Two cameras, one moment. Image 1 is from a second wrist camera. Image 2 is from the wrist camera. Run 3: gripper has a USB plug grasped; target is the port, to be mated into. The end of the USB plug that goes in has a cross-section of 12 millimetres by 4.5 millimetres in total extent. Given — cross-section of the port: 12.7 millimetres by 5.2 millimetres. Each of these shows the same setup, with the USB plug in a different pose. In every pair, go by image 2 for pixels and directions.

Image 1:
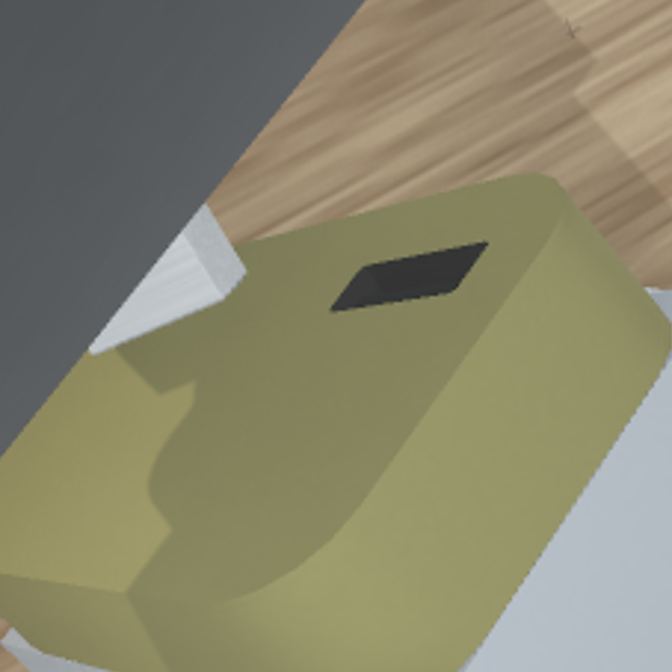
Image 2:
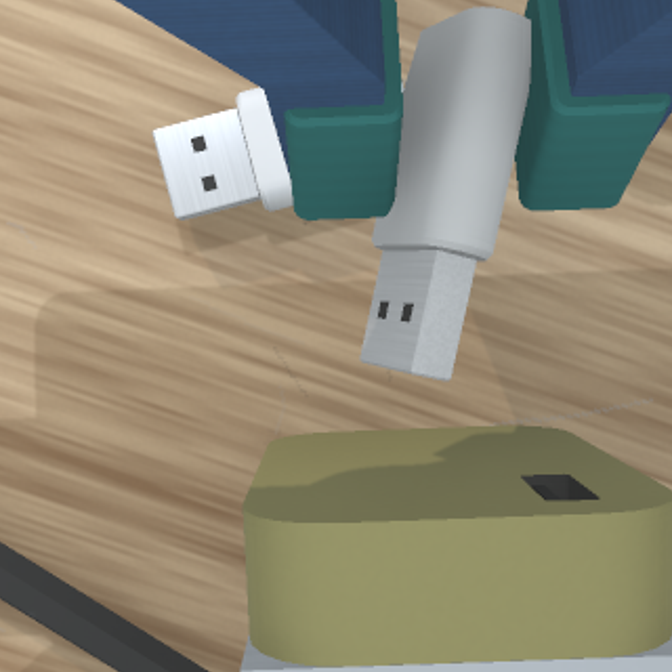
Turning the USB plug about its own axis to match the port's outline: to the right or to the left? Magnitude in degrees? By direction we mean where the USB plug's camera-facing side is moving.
left, 22.9 degrees
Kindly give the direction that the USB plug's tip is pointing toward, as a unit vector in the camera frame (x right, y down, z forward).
[-0.20, 0.97, 0.09]
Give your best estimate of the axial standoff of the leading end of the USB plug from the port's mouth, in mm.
11.9 mm

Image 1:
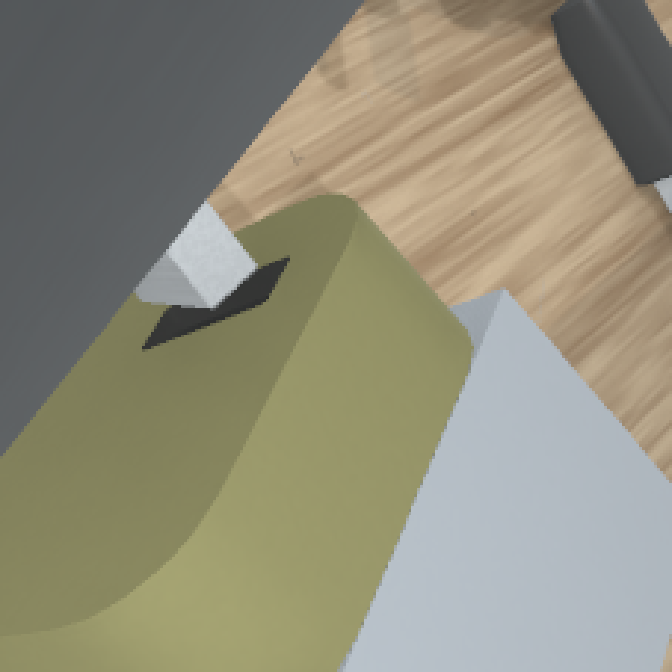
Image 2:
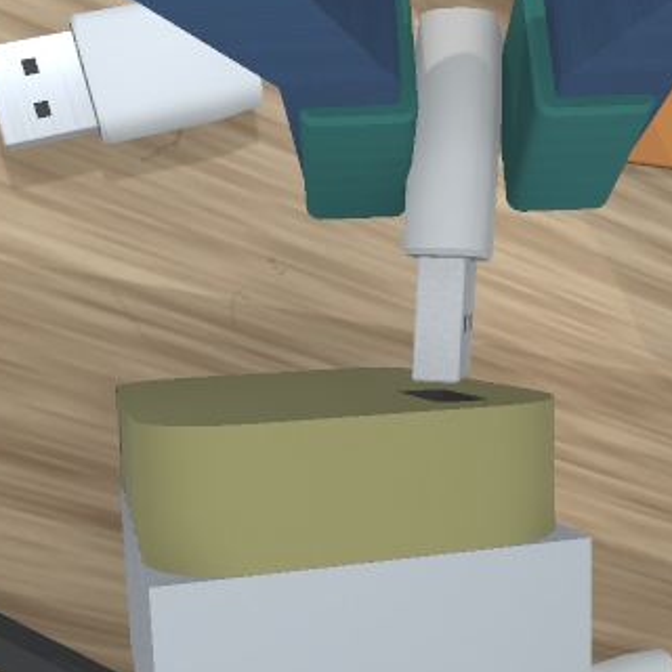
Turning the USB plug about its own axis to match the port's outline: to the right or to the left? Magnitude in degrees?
right, 28.9 degrees
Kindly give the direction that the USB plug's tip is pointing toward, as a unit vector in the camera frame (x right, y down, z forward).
[-0.04, 0.99, 0.14]
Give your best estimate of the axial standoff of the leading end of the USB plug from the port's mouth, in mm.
1.8 mm

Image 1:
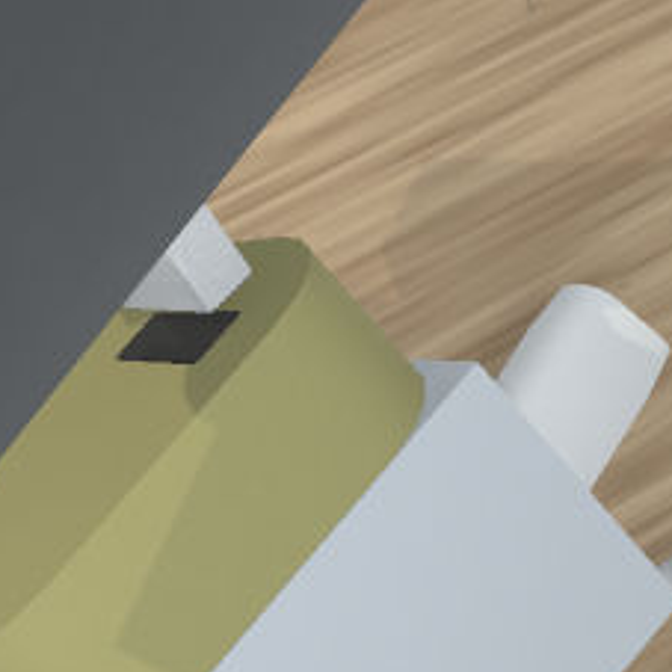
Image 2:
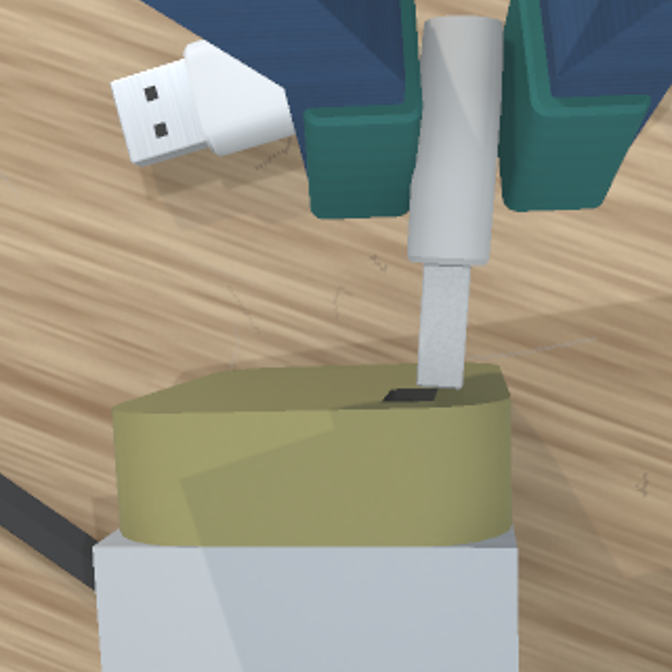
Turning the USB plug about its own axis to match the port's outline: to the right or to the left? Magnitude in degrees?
left, 0.5 degrees
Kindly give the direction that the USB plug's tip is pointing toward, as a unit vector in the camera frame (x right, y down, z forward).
[-0.04, 0.98, 0.21]
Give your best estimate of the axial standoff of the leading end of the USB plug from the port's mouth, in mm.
1.6 mm

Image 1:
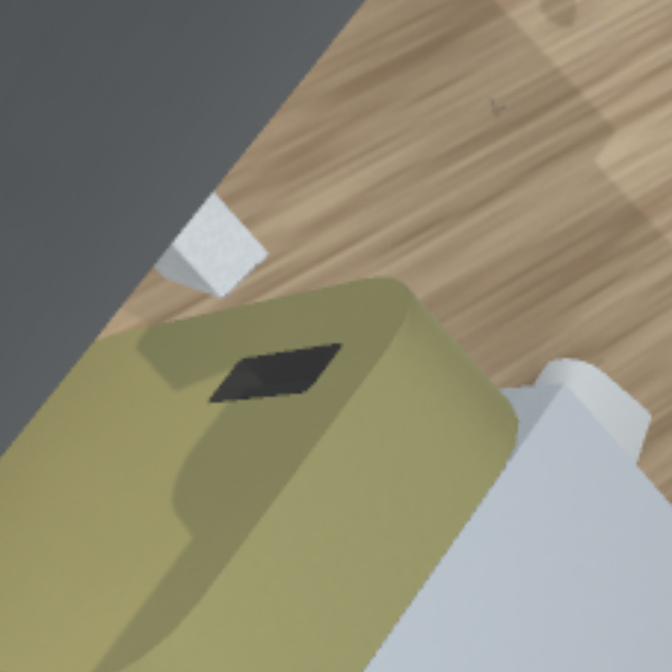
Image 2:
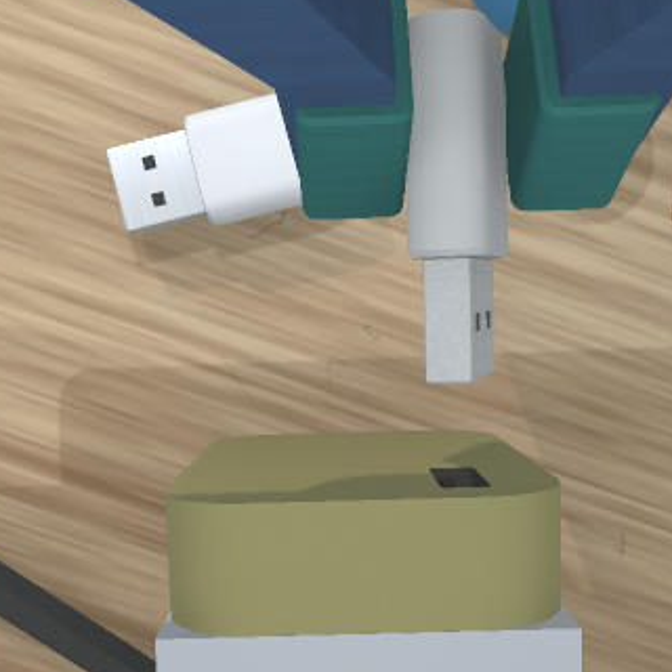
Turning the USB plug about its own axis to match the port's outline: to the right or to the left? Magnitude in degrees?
right, 20.7 degrees
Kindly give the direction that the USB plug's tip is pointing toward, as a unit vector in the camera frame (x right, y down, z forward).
[0.04, 0.99, 0.14]
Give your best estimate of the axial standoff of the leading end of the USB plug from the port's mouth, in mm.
11.0 mm

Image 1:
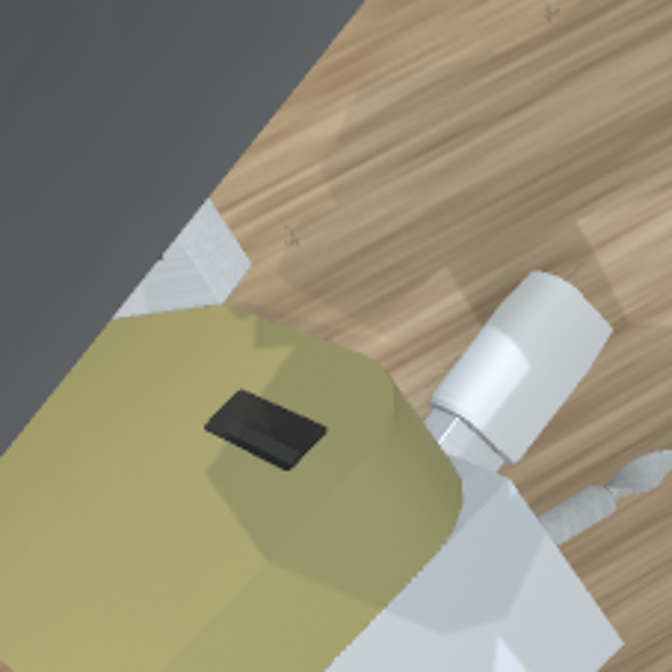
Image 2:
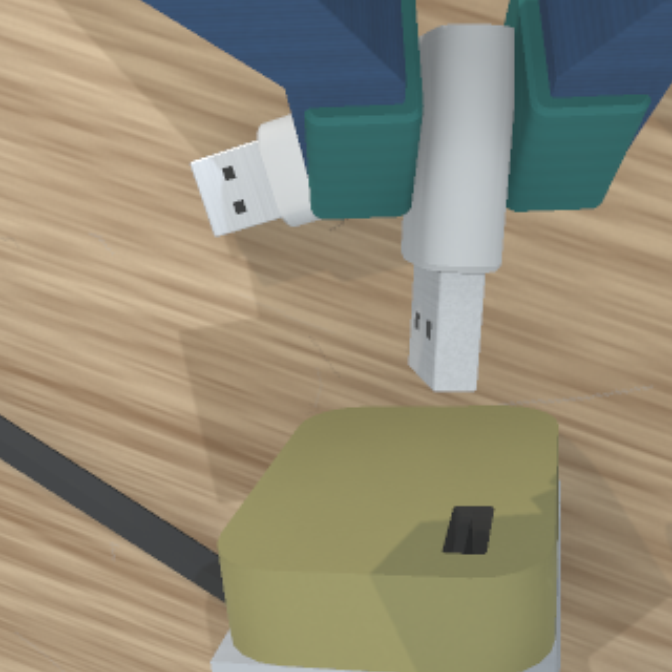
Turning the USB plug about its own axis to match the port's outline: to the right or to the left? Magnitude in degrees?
left, 21.0 degrees
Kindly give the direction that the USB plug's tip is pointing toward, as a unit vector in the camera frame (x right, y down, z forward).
[-0.03, 0.96, 0.27]
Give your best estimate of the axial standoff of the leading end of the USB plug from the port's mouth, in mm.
22.1 mm

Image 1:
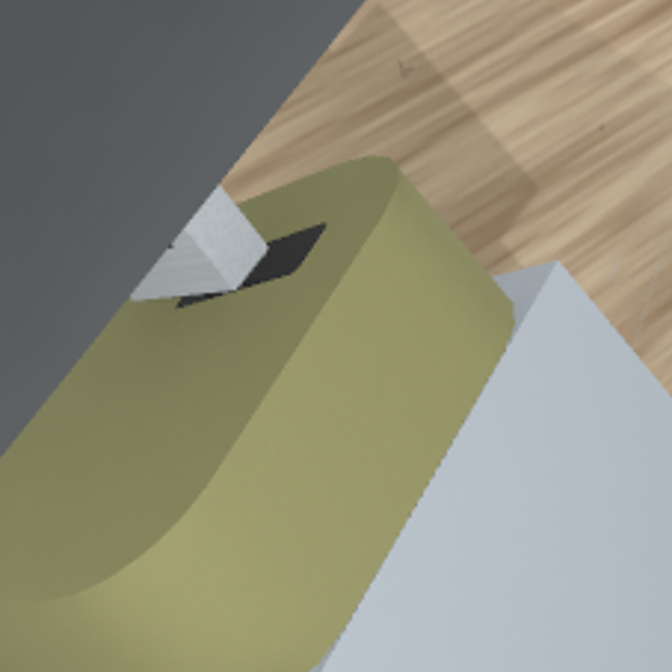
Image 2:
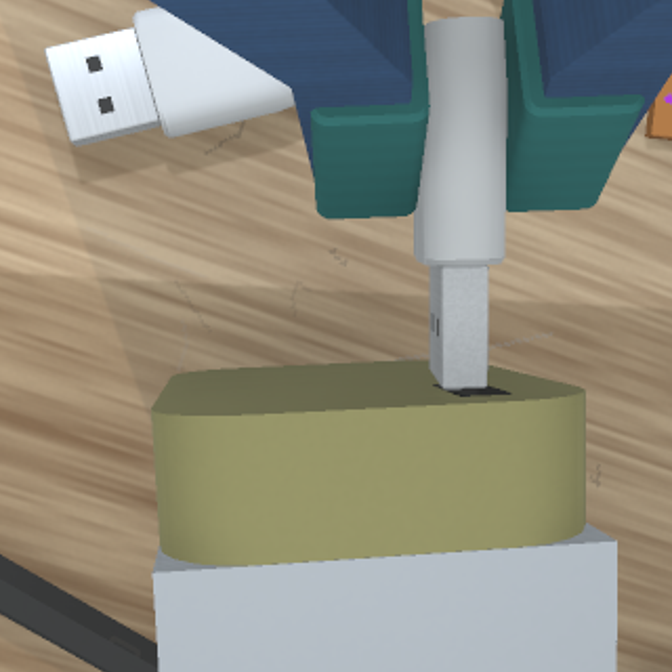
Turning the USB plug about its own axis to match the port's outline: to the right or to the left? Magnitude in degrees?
right, 6.6 degrees
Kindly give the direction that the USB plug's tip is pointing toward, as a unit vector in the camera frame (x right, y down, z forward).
[0.03, 0.98, 0.22]
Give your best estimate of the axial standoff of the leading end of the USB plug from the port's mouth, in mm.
0.6 mm
